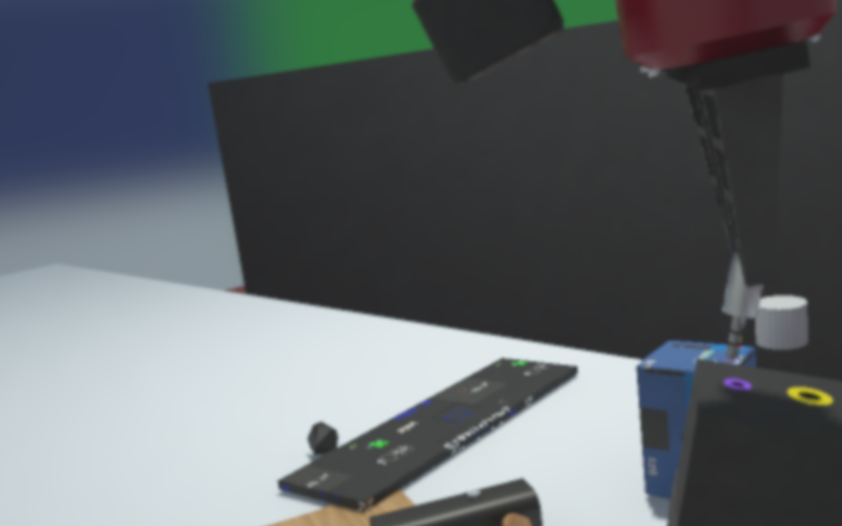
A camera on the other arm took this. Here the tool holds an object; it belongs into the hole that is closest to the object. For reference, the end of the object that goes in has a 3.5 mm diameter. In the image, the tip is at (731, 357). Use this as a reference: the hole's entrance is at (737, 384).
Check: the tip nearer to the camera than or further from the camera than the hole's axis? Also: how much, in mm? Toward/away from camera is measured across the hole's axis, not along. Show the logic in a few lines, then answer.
Tip at (731, 357), hole at (737, 384)
Gap along the axis ≈ 8.3 mm
Pushed straight in, it lands at (726, 384)
Its miss has a component of 2.3 px nearer to the camera
Scale that way ≈ 1.13 px/mm
Offset = 2.3 / 1.13 = 2.0 mm
So: nearer, 2.0 mm
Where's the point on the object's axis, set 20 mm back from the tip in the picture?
(743, 292)
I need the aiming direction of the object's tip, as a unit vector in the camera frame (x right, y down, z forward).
[-0.10, 0.95, 0.28]
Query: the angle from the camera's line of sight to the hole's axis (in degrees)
71°
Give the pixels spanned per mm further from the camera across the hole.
1.1
